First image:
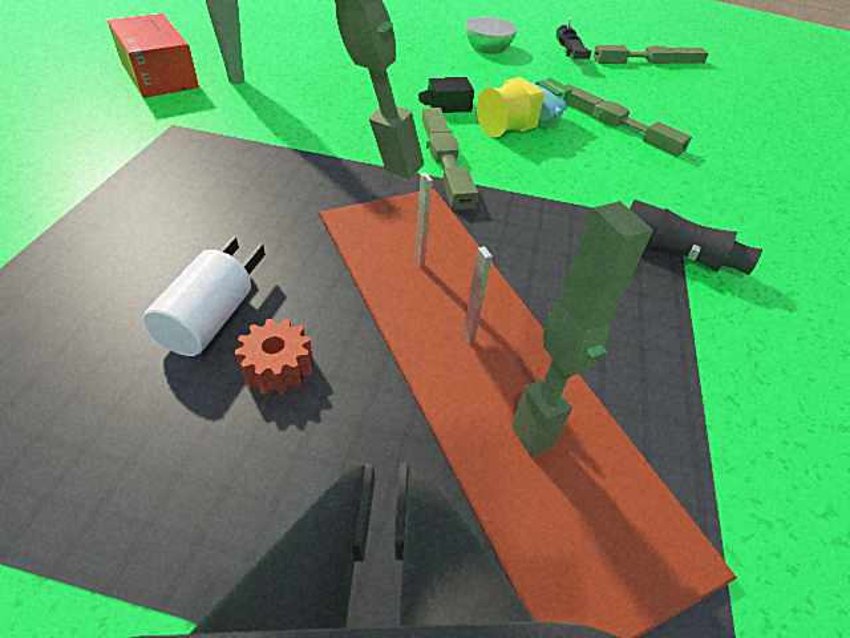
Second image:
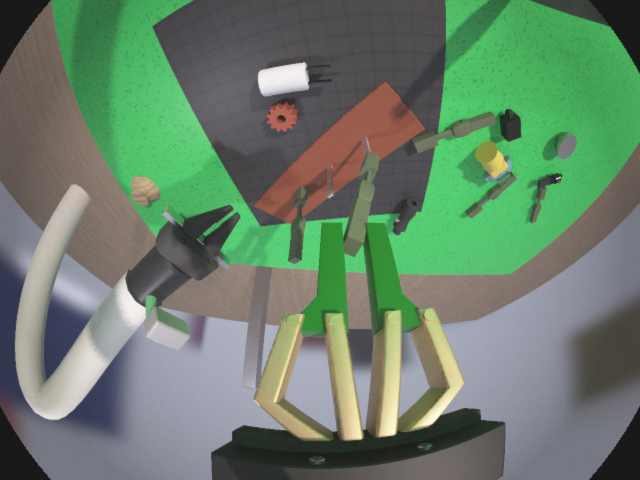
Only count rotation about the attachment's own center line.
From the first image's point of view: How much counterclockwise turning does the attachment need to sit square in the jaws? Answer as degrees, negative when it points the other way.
15.2

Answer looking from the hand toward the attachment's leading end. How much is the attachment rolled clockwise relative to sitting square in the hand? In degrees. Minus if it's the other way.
15.2
